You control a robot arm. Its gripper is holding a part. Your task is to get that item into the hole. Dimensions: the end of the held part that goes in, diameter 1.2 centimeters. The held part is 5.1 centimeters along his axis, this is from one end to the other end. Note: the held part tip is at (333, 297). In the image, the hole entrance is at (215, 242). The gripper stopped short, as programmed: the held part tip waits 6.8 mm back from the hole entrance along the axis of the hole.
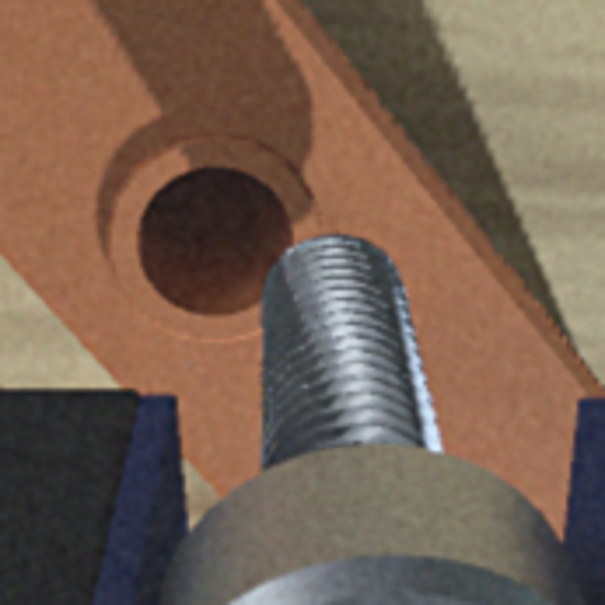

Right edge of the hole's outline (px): (293, 232)
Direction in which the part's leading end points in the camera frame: [-0.09, -0.35, 0.93]
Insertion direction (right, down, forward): [-0.12, -0.22, 0.97]
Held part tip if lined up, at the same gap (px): (215, 264)
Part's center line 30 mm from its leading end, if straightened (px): (372, 449)
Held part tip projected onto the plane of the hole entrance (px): (327, 273)

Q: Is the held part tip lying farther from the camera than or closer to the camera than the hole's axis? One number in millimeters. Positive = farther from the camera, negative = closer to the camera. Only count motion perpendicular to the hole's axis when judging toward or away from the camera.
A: 4

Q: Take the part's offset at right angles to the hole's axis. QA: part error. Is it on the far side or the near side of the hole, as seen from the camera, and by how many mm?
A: Far side, 4 mm

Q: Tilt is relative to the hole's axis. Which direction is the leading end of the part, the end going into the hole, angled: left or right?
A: right

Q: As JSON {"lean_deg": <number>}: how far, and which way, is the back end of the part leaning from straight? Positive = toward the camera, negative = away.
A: {"lean_deg": -8}
